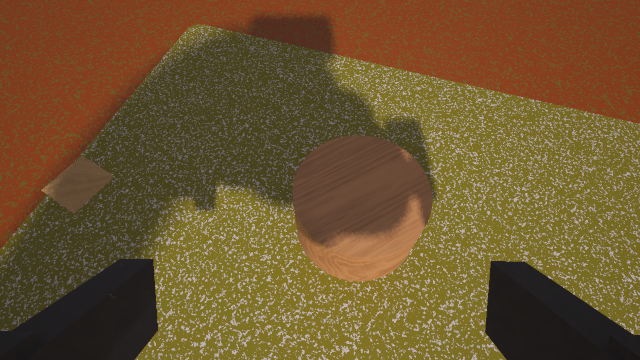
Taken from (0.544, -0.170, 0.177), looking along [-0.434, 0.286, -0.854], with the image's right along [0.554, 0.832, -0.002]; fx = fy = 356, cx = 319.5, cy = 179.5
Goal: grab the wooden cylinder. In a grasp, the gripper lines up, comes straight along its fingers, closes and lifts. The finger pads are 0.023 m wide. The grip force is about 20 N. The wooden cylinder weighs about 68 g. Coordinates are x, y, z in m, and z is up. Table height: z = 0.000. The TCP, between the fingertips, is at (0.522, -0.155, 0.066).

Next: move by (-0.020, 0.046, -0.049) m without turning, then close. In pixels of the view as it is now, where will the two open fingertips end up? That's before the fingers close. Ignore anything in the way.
(273, 230) and (482, 232)

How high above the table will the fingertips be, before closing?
0.017 m

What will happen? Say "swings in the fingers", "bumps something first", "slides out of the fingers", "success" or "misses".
success
